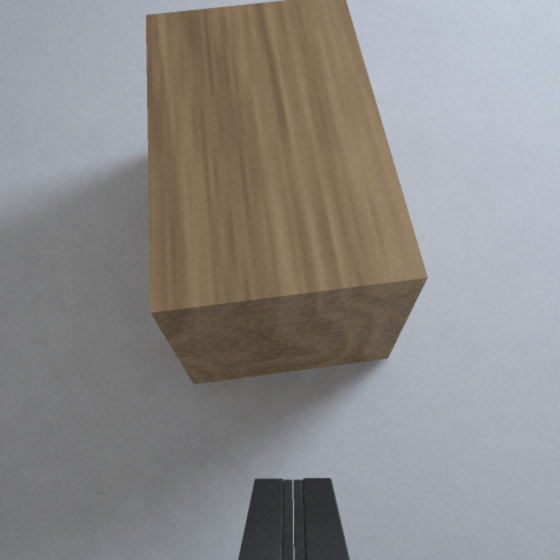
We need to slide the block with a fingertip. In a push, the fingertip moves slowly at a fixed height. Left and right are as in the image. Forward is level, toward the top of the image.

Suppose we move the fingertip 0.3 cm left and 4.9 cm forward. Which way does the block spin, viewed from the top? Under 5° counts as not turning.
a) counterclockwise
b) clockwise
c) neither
c

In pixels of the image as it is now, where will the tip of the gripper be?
[277, 297]

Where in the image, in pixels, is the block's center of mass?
[268, 189]
